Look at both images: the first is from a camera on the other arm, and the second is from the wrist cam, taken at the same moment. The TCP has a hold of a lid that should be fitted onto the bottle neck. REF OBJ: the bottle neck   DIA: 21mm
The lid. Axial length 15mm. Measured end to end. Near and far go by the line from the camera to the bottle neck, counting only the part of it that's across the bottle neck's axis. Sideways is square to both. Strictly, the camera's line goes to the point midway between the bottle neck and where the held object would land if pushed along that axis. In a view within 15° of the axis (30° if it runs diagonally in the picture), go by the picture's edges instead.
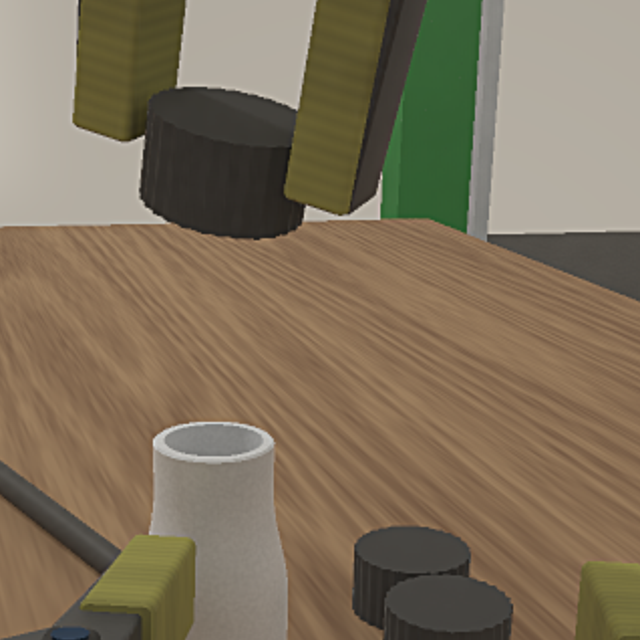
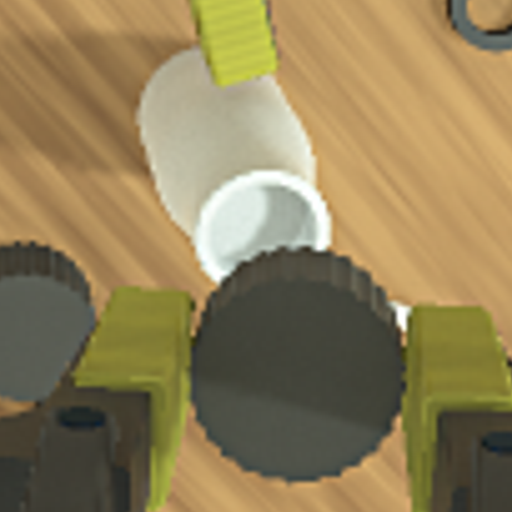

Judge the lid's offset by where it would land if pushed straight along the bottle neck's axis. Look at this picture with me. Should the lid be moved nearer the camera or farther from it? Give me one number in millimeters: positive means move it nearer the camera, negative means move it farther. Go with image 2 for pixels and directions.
-3.2 mm

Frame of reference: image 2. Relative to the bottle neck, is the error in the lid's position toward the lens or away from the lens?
Toward the lens

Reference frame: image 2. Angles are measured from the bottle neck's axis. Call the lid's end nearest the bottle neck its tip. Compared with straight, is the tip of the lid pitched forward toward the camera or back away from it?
The tip is pitched back away from the camera.

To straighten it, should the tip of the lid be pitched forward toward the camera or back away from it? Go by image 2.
The tip should be pitched forward toward the camera.

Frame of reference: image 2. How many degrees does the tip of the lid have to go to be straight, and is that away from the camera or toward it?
13°, toward the camera

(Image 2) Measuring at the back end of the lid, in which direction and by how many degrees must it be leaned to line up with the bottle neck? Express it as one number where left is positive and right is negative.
-8°

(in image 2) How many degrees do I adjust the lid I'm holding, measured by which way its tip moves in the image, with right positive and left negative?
-8°

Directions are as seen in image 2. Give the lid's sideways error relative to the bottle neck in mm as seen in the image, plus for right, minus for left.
-1.4 mm

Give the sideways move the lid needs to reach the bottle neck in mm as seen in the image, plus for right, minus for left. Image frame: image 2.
+1.4 mm
